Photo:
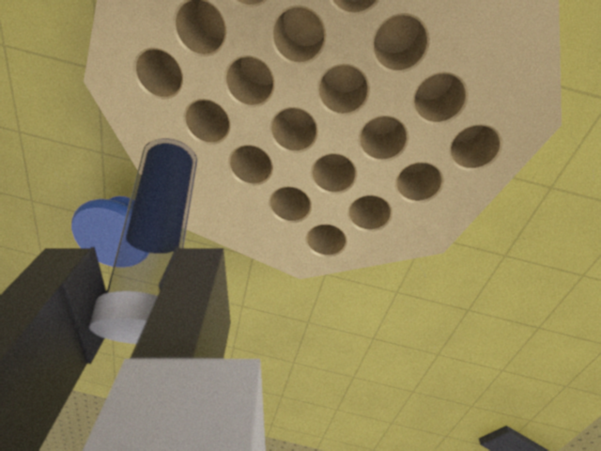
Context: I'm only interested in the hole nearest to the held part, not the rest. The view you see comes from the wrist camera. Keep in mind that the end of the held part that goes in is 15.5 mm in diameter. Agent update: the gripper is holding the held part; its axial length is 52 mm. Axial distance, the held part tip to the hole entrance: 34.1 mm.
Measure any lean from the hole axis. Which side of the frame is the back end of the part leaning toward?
Right
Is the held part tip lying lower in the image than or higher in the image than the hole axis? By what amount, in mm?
4 mm higher
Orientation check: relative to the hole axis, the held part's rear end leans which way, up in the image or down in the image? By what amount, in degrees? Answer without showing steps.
23 degrees down
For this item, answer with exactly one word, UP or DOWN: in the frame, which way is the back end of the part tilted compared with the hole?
DOWN
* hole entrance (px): (206, 122)
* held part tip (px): (171, 154)
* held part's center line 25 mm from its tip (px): (155, 228)
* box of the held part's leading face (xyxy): [146, 138, 195, 169]
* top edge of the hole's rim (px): (204, 100)
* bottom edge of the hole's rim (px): (209, 143)
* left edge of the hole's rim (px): (185, 121)
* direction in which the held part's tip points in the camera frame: [0.00, -0.84, 0.54]
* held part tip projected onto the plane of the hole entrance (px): (205, 112)
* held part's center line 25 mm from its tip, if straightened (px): (133, 200)
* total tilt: 24 degrees
